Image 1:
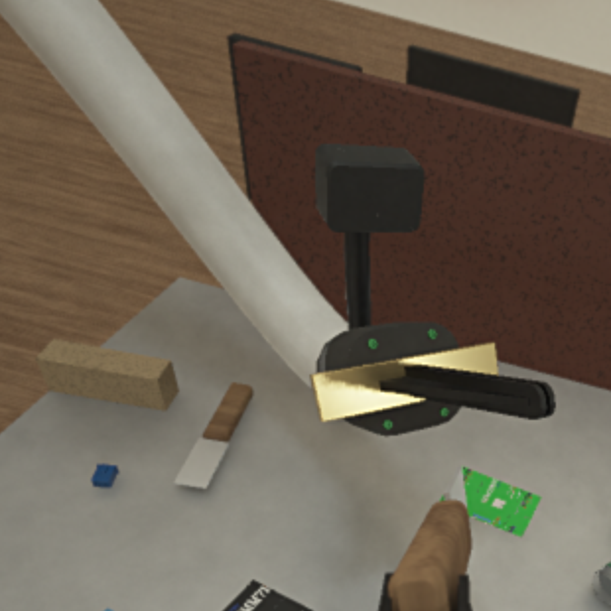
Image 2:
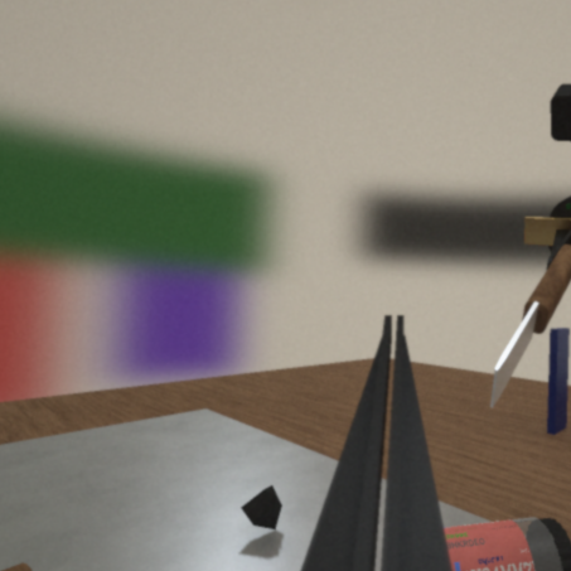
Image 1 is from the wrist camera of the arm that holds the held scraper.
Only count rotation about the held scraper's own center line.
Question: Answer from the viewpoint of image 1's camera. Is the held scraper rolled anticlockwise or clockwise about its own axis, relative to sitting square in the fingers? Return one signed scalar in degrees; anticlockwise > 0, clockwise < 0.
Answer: 9

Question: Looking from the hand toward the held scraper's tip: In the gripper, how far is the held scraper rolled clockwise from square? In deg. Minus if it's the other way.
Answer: -9

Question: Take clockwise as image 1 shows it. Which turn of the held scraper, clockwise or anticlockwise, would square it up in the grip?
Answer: clockwise

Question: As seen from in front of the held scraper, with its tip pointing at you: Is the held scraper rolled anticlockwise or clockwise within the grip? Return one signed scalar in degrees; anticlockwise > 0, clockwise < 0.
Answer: -9

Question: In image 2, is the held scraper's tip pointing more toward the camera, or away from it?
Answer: toward
